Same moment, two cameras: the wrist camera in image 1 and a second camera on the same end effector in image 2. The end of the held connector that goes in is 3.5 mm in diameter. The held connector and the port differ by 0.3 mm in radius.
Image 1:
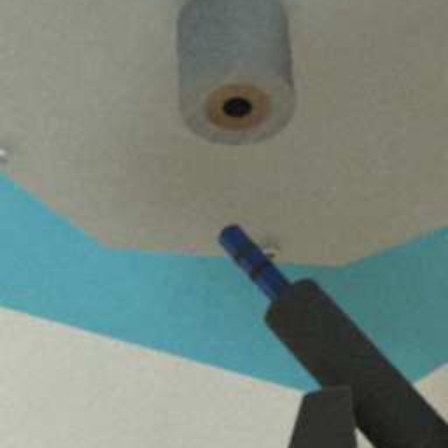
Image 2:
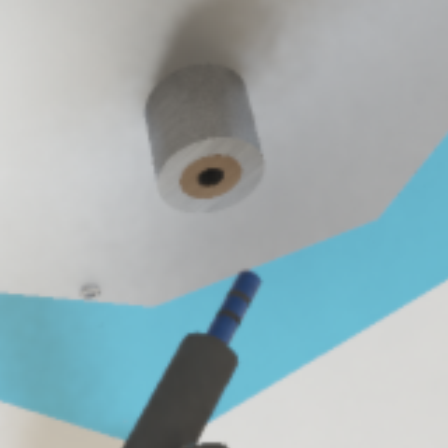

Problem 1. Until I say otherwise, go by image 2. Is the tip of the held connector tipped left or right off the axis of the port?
Right

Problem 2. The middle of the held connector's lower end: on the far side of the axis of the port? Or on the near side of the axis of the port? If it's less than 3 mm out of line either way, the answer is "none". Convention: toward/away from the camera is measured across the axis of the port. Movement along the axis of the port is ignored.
none
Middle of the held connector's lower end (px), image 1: (226, 232)
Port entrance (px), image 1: (237, 107)
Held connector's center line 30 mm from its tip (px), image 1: (371, 392)
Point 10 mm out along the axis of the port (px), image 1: (240, 165)
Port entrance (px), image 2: (210, 177)
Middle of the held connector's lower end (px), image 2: (251, 276)
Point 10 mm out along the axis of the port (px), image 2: (221, 229)
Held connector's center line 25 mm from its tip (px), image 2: (175, 416)
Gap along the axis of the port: 19.7 mm
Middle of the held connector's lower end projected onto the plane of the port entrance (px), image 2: (227, 170)
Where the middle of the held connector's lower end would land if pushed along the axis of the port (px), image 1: (220, 114)

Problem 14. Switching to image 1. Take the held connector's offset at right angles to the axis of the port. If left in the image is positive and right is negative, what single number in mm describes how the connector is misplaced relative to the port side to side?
+2.3 mm
